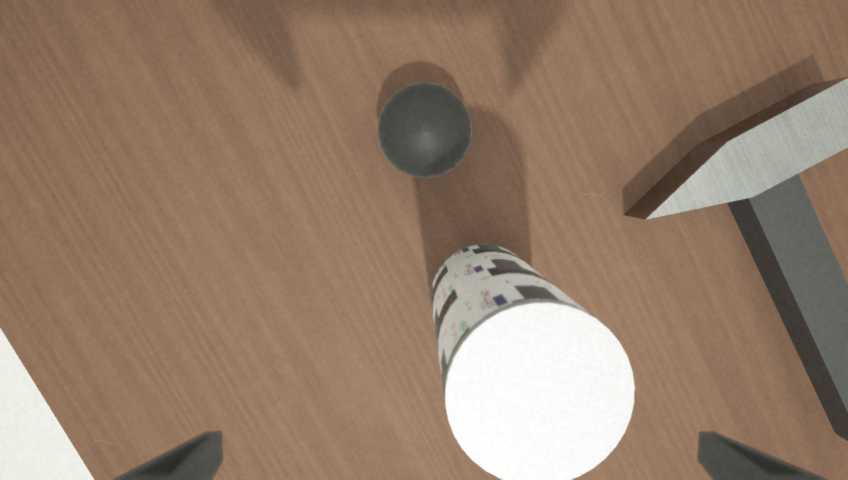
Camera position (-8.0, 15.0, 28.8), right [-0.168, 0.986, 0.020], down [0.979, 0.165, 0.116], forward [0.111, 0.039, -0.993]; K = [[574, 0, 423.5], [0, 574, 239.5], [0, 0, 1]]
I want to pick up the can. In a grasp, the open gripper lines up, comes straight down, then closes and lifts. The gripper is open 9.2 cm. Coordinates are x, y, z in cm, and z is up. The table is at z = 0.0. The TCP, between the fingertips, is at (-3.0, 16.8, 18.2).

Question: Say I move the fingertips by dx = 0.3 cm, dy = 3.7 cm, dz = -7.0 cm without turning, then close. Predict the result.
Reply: It's held firmly, and lifts cleanly.

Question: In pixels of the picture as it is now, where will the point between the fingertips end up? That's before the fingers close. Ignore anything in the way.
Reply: (557, 368)
